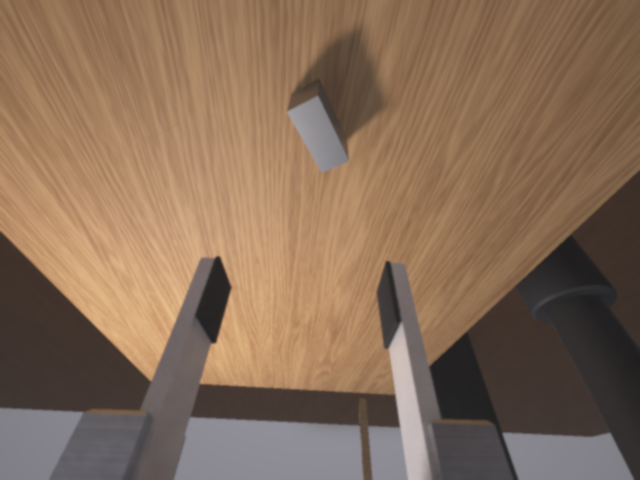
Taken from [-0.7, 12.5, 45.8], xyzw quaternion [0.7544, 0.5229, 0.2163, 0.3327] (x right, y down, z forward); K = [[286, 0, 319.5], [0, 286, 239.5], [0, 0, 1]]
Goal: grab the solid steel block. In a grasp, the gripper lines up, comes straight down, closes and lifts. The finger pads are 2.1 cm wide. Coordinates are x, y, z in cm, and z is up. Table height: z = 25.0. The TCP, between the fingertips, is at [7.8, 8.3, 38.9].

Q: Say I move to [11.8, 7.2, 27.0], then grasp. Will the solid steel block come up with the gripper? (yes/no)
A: no

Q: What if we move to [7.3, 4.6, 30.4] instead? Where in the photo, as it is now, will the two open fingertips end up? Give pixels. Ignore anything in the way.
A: [205, 171] and [303, 174]

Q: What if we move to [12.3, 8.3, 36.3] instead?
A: [283, 279] and [391, 282]

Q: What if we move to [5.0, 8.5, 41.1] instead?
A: [157, 274] and [374, 280]

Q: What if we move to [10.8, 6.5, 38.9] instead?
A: [230, 314] and [356, 317]

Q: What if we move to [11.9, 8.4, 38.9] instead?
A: [275, 319] and [398, 322]

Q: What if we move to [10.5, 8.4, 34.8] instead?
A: [273, 240] and [383, 243]

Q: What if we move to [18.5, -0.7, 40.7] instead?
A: [200, 405] and [288, 408]

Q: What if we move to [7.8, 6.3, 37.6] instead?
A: [197, 257] and [333, 261]
